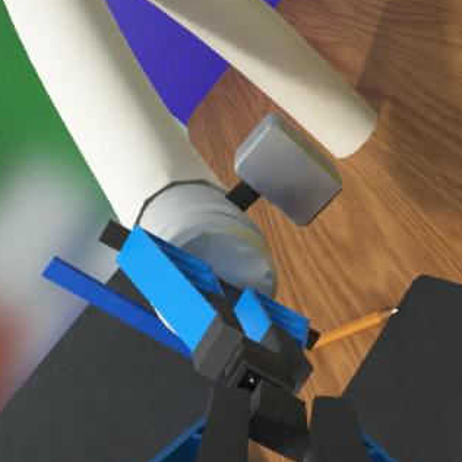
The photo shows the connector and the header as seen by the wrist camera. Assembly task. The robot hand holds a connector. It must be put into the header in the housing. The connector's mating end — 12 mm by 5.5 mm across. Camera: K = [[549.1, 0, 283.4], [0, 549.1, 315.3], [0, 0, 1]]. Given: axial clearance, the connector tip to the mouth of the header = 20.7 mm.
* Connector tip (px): (277, 398)
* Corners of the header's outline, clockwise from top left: (247, 368), (286, 389), (274, 406), (236, 386)
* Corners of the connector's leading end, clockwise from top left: (261, 378), (305, 401), (293, 419), (250, 396)
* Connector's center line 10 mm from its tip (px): (277, 418)
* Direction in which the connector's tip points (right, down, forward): [-0.01, -0.29, 0.96]
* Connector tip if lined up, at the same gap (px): (267, 420)
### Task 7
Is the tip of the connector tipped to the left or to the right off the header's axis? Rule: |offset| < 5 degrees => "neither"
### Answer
Right
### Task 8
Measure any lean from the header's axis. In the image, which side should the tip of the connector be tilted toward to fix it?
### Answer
Left
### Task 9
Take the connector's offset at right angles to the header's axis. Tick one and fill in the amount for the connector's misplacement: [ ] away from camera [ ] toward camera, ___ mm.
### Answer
Toward camera, 5.1 mm
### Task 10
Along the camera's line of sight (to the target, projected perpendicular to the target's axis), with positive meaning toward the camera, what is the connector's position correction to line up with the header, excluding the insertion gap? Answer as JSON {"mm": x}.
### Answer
{"mm": -5.1}
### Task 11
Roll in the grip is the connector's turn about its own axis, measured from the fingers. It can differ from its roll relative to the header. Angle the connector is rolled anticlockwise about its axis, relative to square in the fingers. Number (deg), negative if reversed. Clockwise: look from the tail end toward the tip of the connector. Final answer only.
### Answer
-24
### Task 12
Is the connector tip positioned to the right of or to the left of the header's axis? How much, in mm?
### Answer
3.5 mm right
